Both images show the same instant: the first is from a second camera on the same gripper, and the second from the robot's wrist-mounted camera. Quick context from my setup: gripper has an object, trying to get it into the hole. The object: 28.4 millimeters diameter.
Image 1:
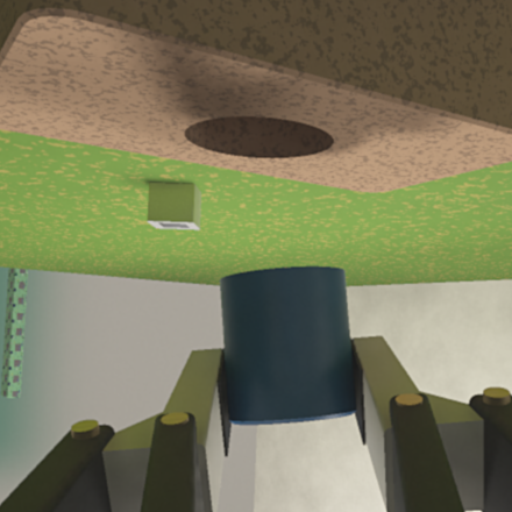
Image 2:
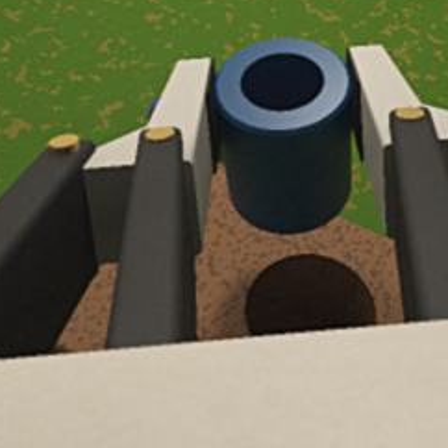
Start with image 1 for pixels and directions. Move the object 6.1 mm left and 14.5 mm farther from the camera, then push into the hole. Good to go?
Not yet. That move goes the wrong way. Tilt the object's back end 6° left and 3° farther from the camera, pivoting on its leading end. Move the object 6.1 mm left and 14.5 mm closer to the camera. Then push it straight in.
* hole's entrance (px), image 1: [259, 139]
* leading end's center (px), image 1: [282, 276]
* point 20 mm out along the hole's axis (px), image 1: [255, 235]
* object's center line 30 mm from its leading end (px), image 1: [292, 410]
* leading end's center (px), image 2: [289, 181]
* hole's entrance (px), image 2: [310, 309]
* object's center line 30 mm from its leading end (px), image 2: [282, 87]
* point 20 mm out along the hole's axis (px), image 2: [317, 255]
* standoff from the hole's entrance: 27.1 mm
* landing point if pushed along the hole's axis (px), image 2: [283, 256]
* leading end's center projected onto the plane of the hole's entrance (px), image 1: [286, 158]
